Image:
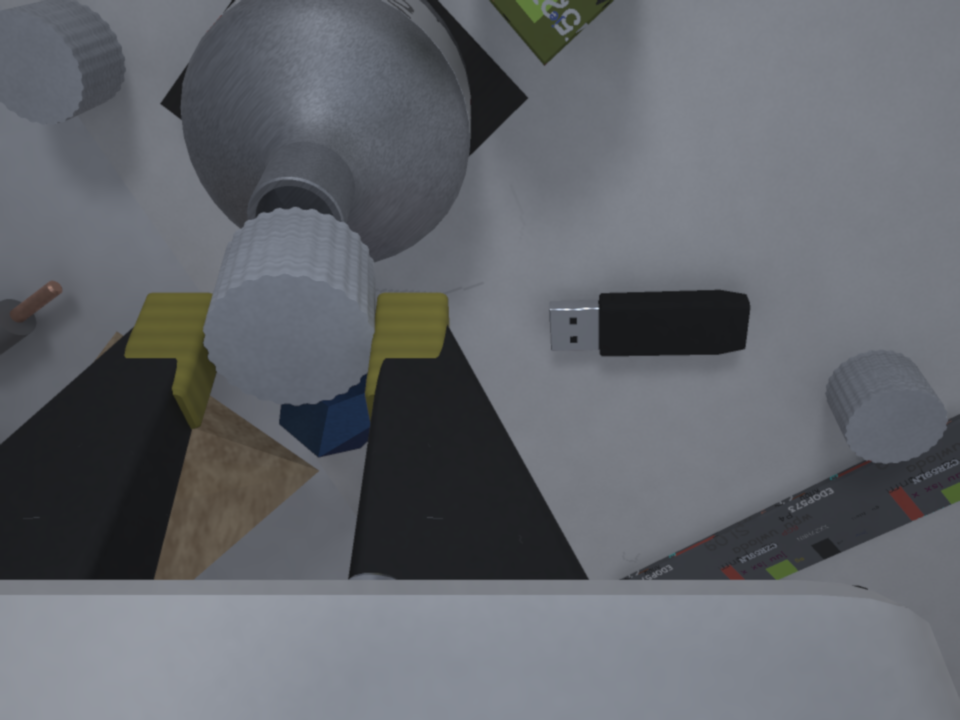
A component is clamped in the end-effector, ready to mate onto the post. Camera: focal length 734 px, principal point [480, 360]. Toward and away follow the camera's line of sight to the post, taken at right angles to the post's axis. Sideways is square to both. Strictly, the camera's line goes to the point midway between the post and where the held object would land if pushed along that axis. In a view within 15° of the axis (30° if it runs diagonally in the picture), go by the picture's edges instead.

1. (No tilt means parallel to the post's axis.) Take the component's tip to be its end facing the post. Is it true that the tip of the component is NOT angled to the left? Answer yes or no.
no
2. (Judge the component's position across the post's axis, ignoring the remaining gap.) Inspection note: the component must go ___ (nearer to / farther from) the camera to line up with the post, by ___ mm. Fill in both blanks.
Nearer to, 1.5 mm
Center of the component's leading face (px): [300, 273]
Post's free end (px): [295, 222]
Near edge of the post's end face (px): [310, 182]
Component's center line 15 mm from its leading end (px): [292, 335]
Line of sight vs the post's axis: 32 deg
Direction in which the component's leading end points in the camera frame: [-0.11, -0.64, 0.76]
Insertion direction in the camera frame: [0.00, -0.63, 0.77]
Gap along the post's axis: 1.07 cm
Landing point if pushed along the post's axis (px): [313, 237]
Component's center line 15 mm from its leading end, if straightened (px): [279, 334]
